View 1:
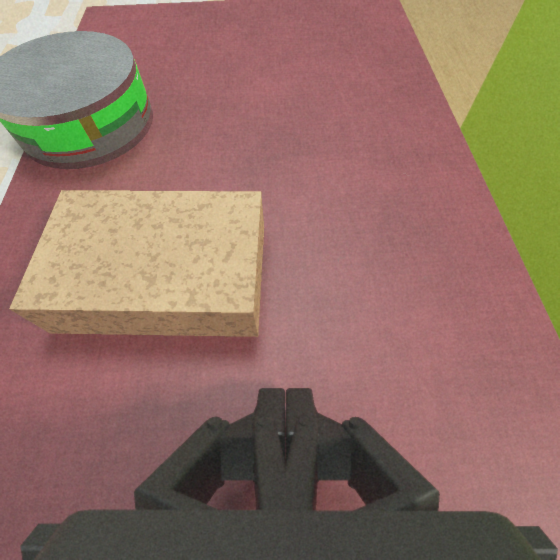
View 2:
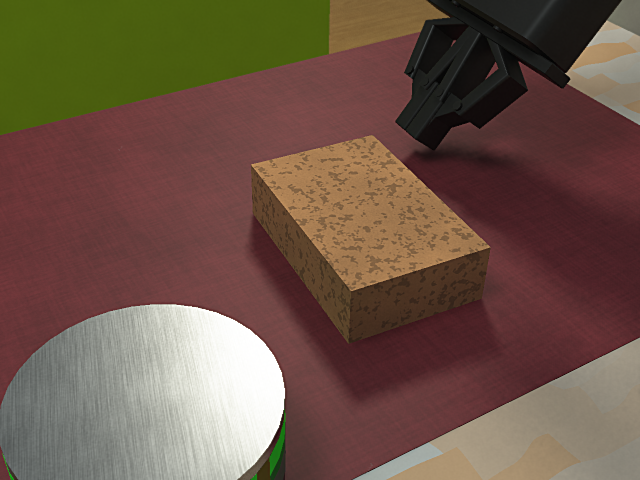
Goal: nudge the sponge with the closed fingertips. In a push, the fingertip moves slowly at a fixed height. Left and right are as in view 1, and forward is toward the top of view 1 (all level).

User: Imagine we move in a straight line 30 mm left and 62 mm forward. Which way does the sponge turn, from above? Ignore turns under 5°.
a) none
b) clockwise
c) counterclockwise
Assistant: c

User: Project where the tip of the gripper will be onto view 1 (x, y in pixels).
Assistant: [219, 268]

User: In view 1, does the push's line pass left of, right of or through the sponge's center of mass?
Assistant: Right of it

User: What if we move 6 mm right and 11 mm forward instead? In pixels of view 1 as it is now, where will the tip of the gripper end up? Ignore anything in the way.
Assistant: [300, 379]
